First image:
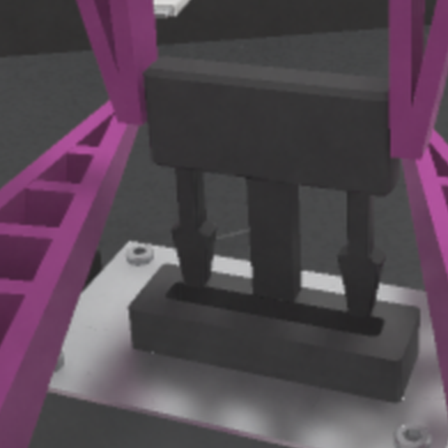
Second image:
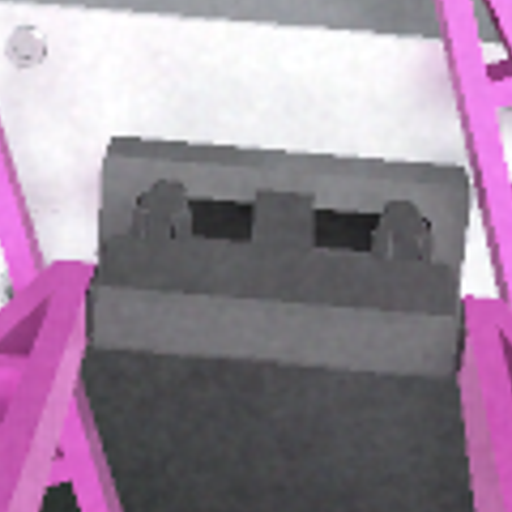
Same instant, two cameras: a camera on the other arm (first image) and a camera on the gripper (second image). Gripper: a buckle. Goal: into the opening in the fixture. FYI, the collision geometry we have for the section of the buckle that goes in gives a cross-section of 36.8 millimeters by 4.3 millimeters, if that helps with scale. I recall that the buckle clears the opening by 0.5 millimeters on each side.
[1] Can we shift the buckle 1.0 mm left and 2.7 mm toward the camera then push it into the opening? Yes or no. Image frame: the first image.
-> Yes. It's already straight, so go ahead.
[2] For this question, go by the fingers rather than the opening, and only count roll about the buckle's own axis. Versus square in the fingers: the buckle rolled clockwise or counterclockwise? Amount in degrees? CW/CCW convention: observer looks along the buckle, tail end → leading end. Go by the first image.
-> 0 degrees
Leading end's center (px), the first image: [277, 294]
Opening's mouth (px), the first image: [272, 307]
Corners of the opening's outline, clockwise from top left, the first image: [176, 280], [386, 318], [378, 338], [162, 297]
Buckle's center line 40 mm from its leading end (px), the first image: [267, 75]
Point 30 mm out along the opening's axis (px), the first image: [264, 146]
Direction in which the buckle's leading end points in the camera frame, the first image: [0.04, 0.93, 0.38]
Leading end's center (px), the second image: [284, 206]
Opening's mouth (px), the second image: [283, 225]
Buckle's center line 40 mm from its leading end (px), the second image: [274, 335]
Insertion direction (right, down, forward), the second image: [0.02, -0.35, 0.94]
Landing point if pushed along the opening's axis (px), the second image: [284, 204]
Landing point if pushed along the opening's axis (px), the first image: [277, 298]
